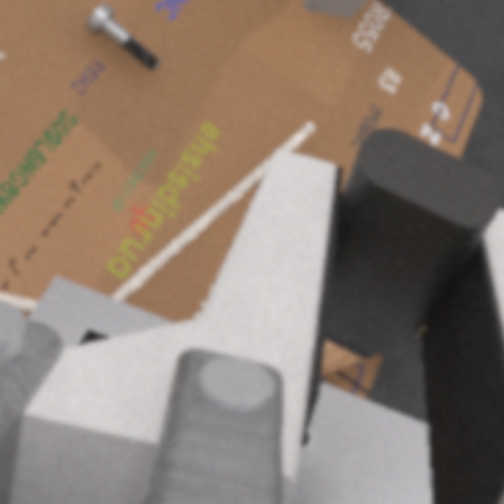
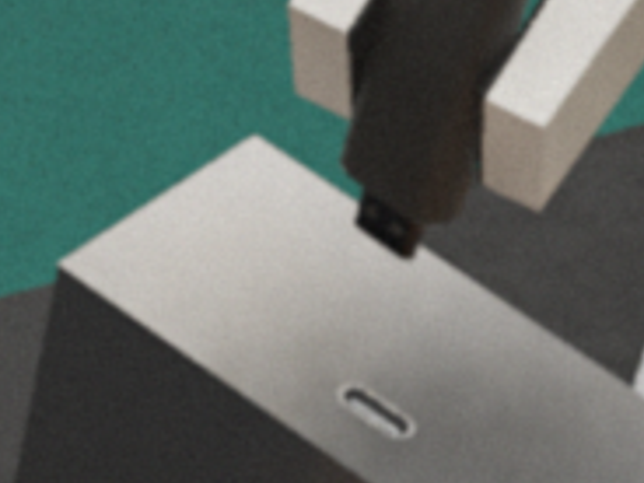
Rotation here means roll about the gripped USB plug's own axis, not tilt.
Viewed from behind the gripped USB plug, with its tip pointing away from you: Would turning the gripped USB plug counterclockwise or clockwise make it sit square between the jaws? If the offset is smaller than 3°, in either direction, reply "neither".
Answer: Counterclockwise
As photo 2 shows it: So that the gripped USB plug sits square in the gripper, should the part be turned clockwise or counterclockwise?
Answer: Counterclockwise
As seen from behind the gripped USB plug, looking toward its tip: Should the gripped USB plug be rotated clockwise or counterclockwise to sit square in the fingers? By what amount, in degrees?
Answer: 13° counterclockwise
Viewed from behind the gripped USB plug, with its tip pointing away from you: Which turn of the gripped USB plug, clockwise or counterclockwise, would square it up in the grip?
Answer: Counterclockwise
